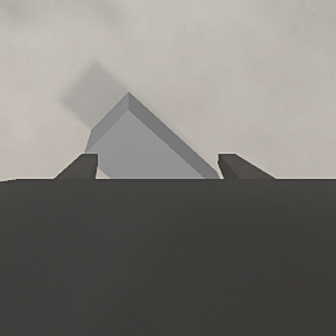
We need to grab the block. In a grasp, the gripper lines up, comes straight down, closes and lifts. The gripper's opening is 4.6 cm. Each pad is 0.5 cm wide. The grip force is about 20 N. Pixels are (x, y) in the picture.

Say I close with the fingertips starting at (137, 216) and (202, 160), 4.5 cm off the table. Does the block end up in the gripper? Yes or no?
No
